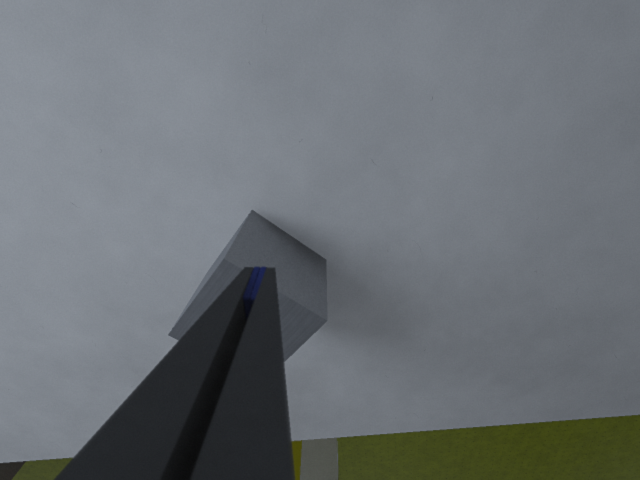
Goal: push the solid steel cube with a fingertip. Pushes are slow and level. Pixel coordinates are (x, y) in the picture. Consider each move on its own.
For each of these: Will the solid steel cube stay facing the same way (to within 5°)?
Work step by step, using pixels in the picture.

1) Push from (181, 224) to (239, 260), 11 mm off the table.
Center of mass: (257, 292)
The line of the push goes through the center of mass.
That leaves almost no lever to turn it.
Answer: Yes.

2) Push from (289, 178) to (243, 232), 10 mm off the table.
Center of mass: (257, 292)
Looking along the push, its line passes 28 mm right of the center of mass.
Pushing on the right turns it counterclockwise.
Answer: No.

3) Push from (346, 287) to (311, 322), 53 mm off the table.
Center of mass: (257, 292)
Looking along the push, its line passes 29 mm left of the center of mass.
Pushing on the left turns it clockwise.
Answer: No.

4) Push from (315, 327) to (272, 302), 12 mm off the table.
Center of mass: (257, 292)
Looking along the push, its line passes 15 mm left of the center of mass.
Pushing on the left turns it clockwise.
Answer: No.

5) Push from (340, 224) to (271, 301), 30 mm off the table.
Center of mass: (257, 292)
Looking along the push, its line passes 11 mm left of the center of mass.
Pushing on the left turns it clockwise.
Answer: No.

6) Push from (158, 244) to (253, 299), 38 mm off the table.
Center of mass: (257, 292)
The line of the push goes through the center of mass.
That leaves almost no lever to turn it.
Answer: Yes.

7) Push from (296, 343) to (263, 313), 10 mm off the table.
Center of mass: (257, 292)
Looking along the push, its line passes 24 mm left of the center of mass.
Pushing on the left turns it clockwise.
Answer: No.

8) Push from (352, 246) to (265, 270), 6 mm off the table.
Center of mass: (257, 292)
The line of the push goes through the center of mass.
The fingertip meets that side 35° from head-on, so it slides along it, and the force ends up left of the center of mass.
That turns it clockwise.
Answer: No.
